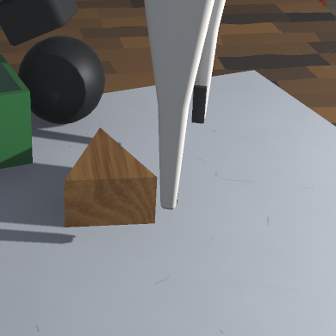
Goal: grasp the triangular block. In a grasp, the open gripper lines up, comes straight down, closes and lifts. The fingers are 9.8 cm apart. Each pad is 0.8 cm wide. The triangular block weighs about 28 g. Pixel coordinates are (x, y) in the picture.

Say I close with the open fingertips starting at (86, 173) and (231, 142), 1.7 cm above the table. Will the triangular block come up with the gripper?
No.
